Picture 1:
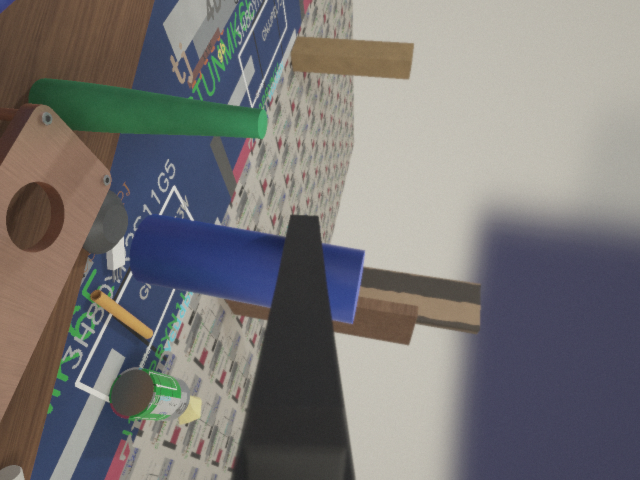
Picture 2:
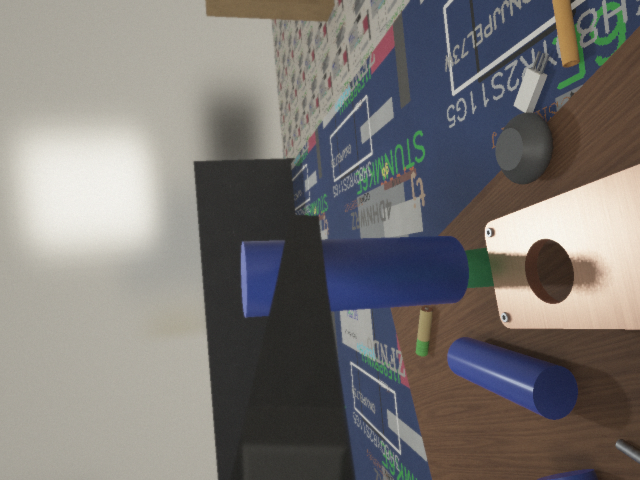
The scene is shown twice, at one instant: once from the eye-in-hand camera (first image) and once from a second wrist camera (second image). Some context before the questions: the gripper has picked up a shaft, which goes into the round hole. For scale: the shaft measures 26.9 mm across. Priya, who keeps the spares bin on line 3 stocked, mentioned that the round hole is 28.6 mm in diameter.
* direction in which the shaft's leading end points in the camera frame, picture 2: [0.97, -0.03, 0.24]
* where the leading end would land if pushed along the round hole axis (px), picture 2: (552, 259)

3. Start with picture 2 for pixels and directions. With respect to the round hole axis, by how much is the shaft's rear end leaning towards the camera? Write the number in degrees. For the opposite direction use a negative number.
0
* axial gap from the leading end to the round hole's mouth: 48.8 mm
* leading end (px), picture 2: (449, 269)
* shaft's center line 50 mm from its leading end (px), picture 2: (329, 275)

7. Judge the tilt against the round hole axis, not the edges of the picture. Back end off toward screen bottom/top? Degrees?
Toward screen top, 3°
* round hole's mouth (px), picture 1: (37, 217)
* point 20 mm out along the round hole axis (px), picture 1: (81, 223)
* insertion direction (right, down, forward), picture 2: [0.97, -0.08, 0.24]
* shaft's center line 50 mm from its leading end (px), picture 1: (274, 271)

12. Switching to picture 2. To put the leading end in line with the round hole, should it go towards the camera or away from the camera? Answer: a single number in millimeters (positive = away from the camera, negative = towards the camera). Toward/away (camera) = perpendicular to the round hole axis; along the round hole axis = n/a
3.7

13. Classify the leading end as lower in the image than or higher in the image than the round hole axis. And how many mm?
higher, 5.0 mm
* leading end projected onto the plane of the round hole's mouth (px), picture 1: (41, 231)
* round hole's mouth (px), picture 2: (547, 271)
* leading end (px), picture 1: (149, 248)

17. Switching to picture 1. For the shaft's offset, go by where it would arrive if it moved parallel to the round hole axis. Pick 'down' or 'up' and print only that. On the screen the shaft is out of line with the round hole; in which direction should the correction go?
up
